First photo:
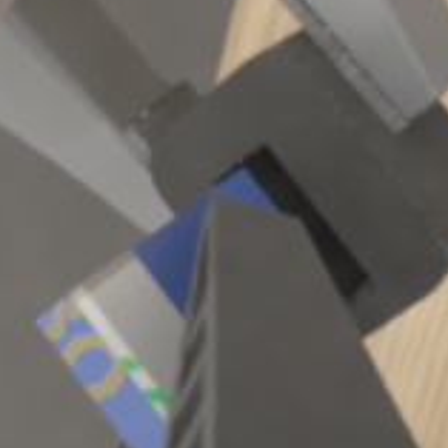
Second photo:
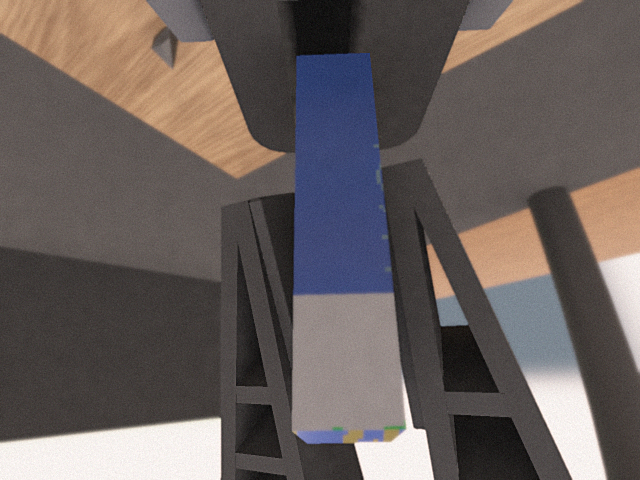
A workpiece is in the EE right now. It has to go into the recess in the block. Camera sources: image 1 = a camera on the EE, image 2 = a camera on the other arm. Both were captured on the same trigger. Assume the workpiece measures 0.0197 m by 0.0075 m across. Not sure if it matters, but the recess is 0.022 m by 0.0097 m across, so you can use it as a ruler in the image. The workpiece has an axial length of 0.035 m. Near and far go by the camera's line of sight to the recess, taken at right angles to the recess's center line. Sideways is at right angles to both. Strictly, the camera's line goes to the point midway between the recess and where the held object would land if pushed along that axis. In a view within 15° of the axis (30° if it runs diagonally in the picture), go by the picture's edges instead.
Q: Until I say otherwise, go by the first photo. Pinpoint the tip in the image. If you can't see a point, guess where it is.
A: x=279, y=248
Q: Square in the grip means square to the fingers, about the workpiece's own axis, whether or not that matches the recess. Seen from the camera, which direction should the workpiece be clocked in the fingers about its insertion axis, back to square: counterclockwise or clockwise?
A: counterclockwise
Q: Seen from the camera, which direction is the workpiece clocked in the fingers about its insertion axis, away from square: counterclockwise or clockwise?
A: clockwise
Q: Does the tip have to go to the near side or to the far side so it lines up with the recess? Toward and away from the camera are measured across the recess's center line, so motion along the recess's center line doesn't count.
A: Far side
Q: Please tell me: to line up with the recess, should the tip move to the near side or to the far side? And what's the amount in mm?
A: Far side, 1.0 mm
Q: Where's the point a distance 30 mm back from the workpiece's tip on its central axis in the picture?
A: x=143, y=365
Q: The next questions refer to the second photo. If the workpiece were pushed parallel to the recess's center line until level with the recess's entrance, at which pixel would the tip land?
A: x=331, y=85
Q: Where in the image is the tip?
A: x=332, y=117
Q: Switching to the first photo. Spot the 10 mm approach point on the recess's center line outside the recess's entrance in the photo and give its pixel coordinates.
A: x=255, y=266
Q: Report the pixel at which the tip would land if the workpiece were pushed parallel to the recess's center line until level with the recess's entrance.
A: x=299, y=230
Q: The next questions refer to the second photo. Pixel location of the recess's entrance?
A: x=324, y=85
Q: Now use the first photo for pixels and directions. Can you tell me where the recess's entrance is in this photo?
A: x=293, y=233
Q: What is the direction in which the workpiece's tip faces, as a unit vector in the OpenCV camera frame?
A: [0.45, -0.25, 0.86]
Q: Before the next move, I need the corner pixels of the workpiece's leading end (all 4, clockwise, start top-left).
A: x=217, y=199, x=247, y=175, x=342, y=298, x=310, y=320
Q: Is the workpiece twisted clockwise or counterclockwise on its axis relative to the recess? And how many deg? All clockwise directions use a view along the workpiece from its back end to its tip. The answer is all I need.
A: 0 degrees
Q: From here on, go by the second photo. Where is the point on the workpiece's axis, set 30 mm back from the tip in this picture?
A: x=341, y=357
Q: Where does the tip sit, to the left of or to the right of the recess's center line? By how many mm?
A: Right, 1.0 mm
